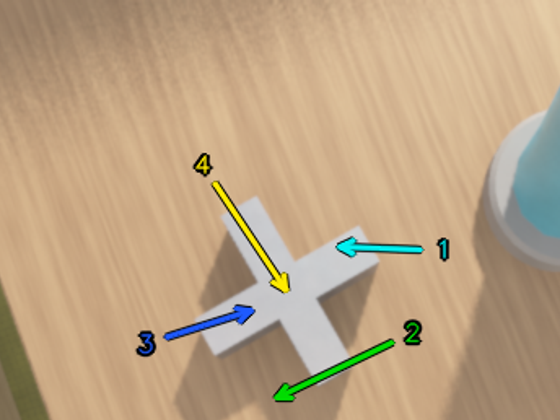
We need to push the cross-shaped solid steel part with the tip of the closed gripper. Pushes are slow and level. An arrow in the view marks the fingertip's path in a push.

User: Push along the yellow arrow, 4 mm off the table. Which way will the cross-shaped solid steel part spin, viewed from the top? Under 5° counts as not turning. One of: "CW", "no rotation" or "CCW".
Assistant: no rotation
